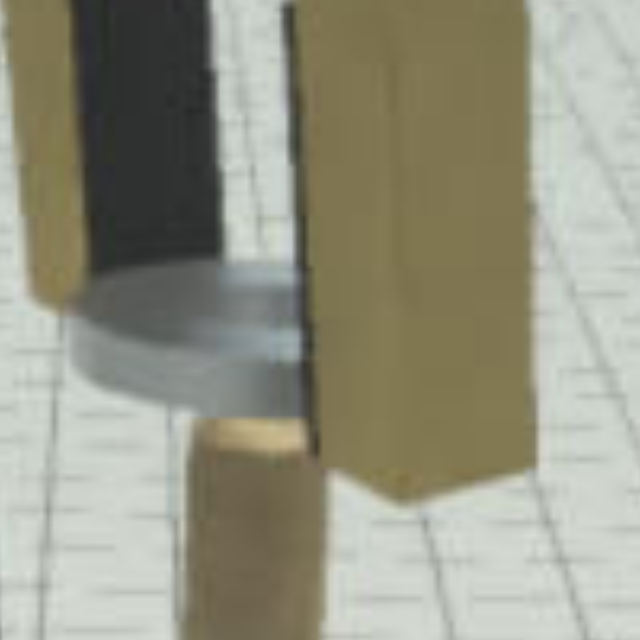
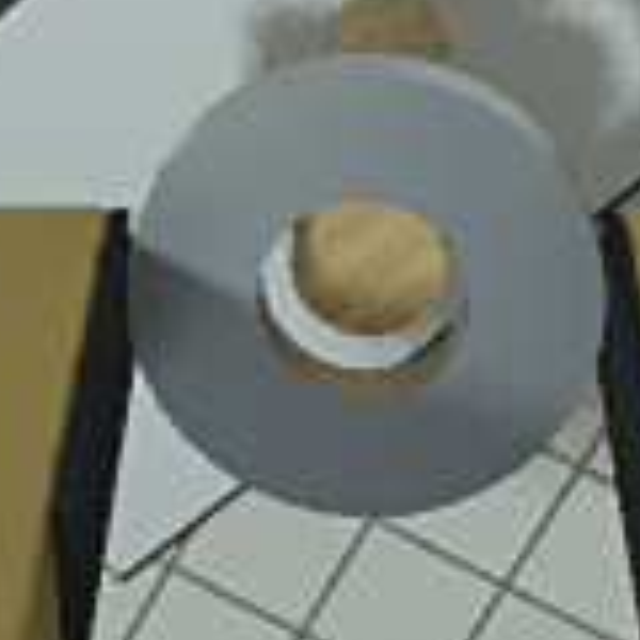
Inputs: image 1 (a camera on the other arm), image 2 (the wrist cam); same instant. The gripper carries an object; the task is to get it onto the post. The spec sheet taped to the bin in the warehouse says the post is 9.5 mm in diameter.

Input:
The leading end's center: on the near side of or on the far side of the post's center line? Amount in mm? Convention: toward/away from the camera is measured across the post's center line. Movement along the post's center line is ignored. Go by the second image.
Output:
1 mm to the near side

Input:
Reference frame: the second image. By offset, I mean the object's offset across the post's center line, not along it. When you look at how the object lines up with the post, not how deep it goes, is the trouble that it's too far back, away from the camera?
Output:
No
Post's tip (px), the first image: (260,432)
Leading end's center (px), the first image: (278,366)
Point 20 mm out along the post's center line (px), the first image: (272,136)
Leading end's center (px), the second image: (365,274)
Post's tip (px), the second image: (367,264)
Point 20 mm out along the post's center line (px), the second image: (354,408)
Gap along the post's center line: 4 mm
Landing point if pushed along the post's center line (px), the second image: (367,246)
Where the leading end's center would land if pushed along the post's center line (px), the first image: (276,430)

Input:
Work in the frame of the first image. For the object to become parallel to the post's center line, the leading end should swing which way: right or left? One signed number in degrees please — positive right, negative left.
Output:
0.0

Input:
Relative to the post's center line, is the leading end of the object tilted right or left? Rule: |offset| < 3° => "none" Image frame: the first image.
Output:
none
